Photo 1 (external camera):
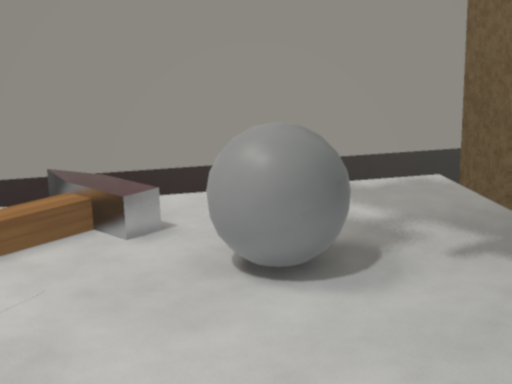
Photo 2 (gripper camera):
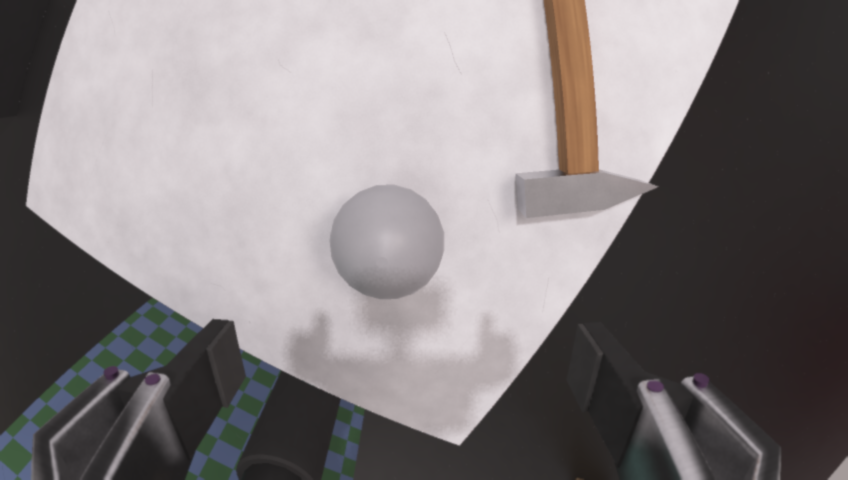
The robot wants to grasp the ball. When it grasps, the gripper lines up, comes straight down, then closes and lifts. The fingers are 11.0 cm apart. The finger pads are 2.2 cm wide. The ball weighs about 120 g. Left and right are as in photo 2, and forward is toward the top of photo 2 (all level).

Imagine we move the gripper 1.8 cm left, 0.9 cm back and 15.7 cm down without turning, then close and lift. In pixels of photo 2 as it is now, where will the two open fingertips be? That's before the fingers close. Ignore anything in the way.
(306, 235) and (467, 236)

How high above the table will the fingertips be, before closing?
2.0 cm

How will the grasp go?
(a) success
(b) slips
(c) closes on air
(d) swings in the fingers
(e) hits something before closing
a
